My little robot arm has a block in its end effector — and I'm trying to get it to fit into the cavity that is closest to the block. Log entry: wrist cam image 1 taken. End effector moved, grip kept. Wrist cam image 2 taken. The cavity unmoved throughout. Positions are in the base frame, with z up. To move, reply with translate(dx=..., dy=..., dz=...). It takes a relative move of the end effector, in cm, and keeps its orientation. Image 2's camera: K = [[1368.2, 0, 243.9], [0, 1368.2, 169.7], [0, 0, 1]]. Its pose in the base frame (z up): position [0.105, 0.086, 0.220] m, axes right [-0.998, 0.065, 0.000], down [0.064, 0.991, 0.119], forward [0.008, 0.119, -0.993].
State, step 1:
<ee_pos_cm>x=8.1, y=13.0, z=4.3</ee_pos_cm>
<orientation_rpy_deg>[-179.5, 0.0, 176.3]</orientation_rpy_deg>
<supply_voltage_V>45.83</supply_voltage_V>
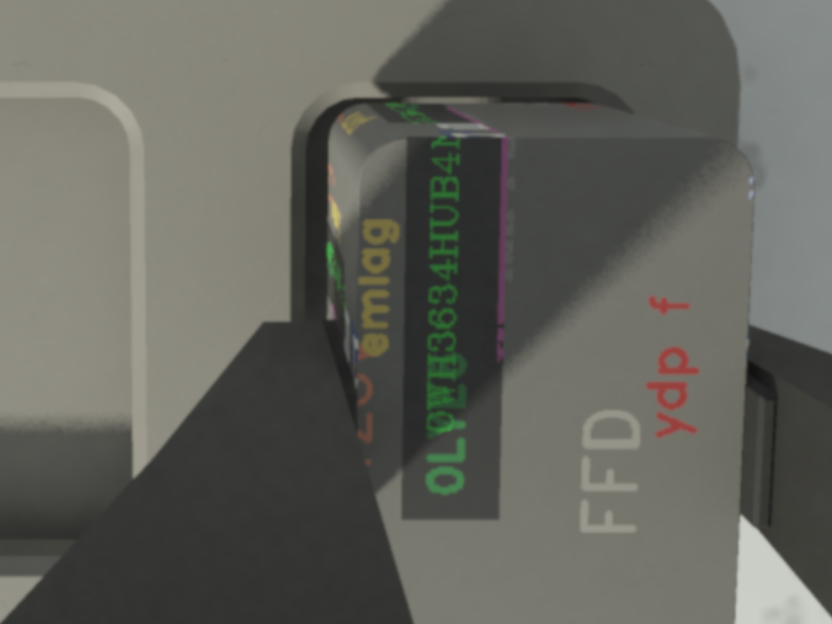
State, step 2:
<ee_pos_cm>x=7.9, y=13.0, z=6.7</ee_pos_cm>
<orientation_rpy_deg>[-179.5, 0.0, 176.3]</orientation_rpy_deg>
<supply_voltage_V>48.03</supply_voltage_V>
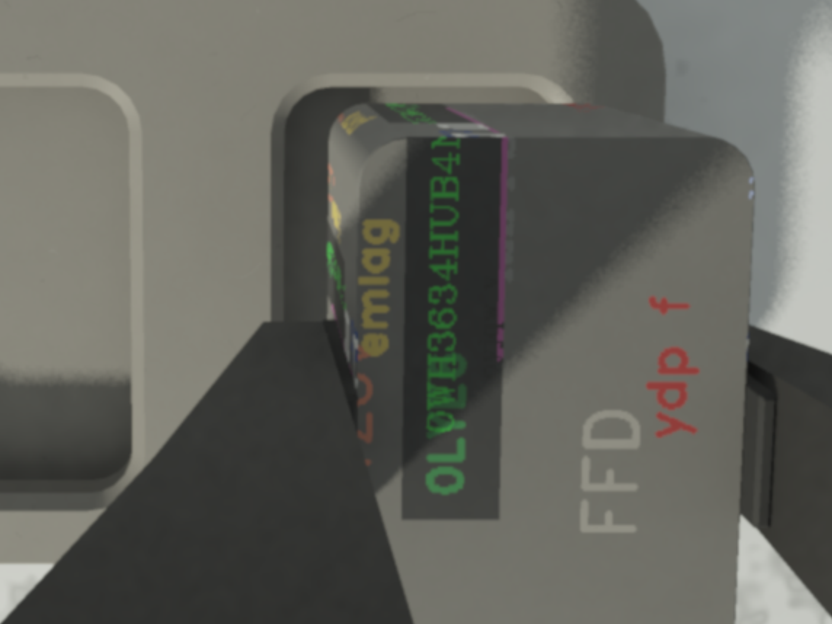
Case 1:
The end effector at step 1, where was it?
x=8.1, y=13.0, z=4.3
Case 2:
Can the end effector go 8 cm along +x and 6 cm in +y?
translate(dx=8.0, dy=6.0, dz=0.0)
